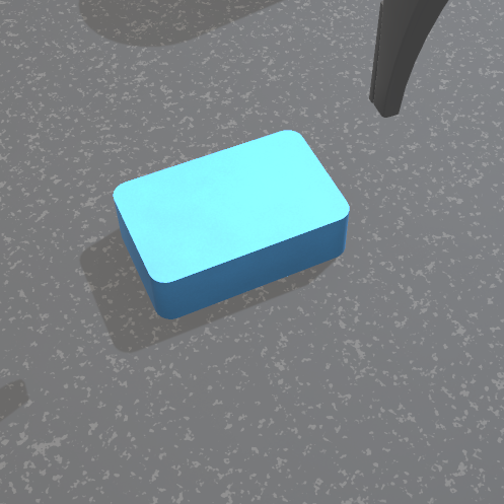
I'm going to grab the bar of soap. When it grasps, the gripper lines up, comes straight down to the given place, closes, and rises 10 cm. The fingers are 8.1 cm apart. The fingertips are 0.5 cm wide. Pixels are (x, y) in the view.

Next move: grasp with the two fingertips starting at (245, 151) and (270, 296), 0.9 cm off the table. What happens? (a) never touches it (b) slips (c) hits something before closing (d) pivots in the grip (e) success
e
